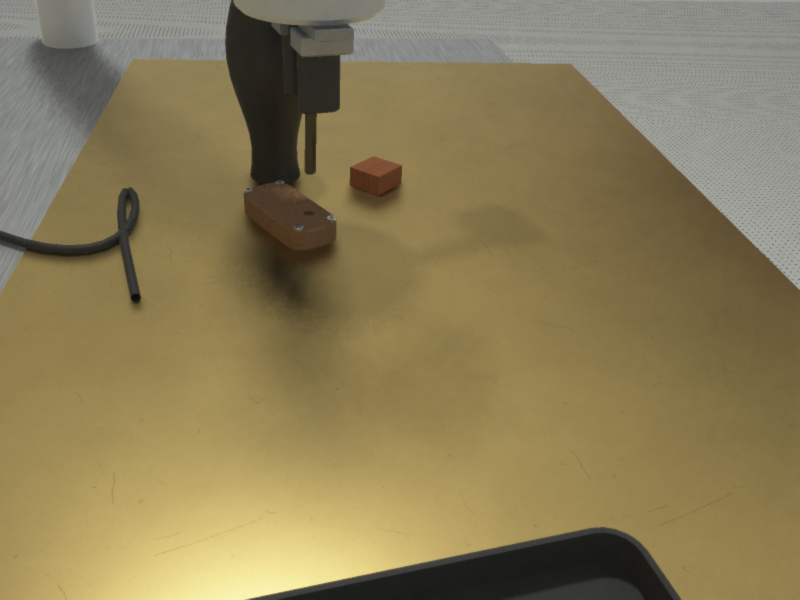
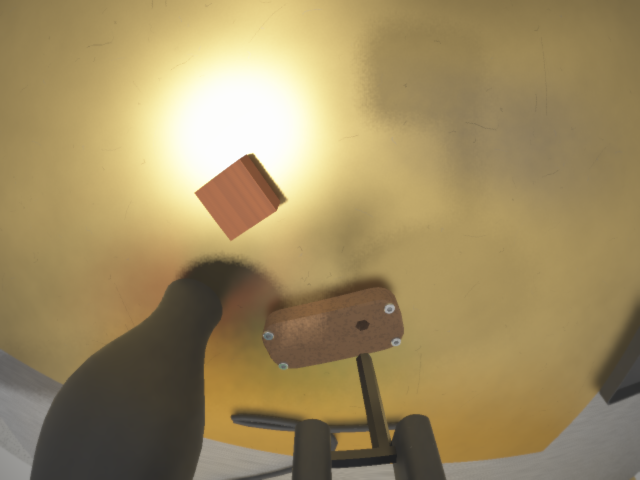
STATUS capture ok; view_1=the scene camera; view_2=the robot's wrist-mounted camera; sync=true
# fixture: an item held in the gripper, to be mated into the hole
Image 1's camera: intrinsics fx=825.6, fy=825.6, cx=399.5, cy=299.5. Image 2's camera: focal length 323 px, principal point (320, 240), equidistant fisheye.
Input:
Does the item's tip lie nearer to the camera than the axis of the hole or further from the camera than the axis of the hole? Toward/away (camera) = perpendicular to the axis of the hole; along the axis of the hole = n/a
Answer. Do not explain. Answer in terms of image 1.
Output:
further

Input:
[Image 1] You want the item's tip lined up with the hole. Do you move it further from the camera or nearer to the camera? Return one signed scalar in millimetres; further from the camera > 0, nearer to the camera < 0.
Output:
-2.9

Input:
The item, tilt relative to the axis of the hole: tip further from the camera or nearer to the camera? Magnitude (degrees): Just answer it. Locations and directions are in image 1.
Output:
further, 1.8°

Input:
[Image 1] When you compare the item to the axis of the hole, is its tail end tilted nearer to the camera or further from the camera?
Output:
nearer

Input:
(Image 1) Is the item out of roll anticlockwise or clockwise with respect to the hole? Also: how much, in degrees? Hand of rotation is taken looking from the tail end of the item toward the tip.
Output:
clockwise, 15.8°
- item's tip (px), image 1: (310, 172)
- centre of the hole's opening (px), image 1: (308, 213)
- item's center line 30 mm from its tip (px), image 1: (310, 125)
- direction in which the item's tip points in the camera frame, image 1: [-0.07, 0.83, 0.55]
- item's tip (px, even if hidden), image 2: (363, 357)
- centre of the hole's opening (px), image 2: (362, 325)
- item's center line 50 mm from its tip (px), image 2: (384, 457)
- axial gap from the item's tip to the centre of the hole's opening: 25.3 mm
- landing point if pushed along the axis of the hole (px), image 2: (357, 322)
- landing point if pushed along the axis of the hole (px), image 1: (310, 211)

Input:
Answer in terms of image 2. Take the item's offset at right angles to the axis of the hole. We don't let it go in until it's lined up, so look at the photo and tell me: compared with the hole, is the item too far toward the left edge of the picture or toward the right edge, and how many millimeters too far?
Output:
Toward the left edge, 2.0 mm

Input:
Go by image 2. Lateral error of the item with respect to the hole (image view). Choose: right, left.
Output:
Left
